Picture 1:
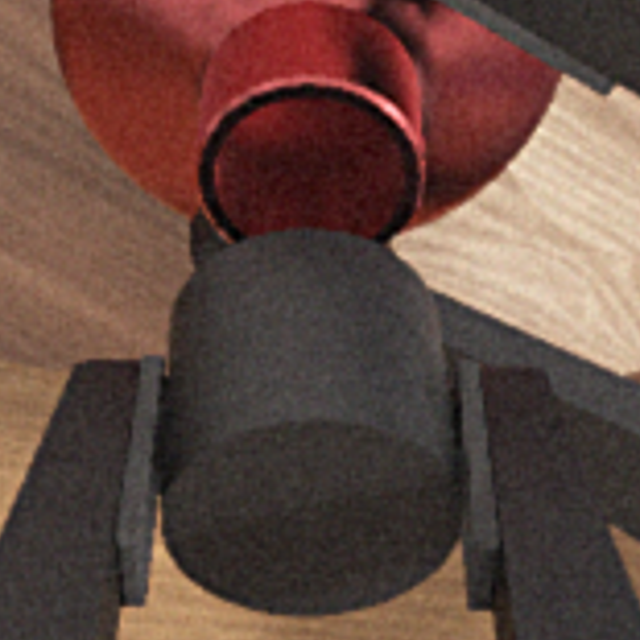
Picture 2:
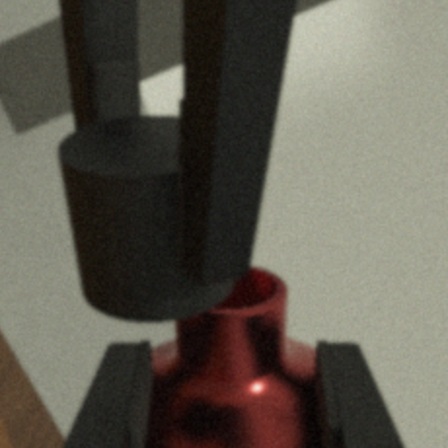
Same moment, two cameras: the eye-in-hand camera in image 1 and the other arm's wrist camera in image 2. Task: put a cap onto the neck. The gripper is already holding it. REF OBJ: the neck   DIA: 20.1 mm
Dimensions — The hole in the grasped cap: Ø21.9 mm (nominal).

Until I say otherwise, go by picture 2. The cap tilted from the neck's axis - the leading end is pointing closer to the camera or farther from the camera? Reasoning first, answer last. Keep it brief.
If it were straight, the cap would be seen about 64° from end-on
It's seen about 61° from end-on
Its rear end leans 64 - 61 = 3° closer to the camera, so its leading end points farther from the camera
Answer: Farther
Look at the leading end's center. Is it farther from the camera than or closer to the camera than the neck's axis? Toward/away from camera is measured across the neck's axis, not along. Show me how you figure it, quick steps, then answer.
Picture 2: leading end at (158, 283), neck at (230, 287)
Picture 1: leading end at (303, 332), neck at (309, 180)
Let g be the gap along the axis, d the offset away from picture 2's camera, and s the offset to the right in picture 2
s ≈ -12.0 mm
In picture 2 it looks 0.8 mm out along the axis: 0.89 g + 0.45 d + 0.02 s = 0.8
In picture 1 it looks -0.3 mm across the axis (right is positive): -0.87 d + 0.49 s = -0.3
Solving: g = 4.4 mm, d = -6.4 mm
Answer: Closer
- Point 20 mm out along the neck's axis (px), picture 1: (307, 328)
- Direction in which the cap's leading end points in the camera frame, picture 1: [-0.04, -0.72, 0.69]
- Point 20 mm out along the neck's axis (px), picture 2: (228, 172)
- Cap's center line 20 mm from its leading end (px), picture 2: (145, 162)
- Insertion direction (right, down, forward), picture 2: [0.01, 0.82, 0.57]
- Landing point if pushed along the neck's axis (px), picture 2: (160, 307)
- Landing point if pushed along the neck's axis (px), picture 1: (304, 301)
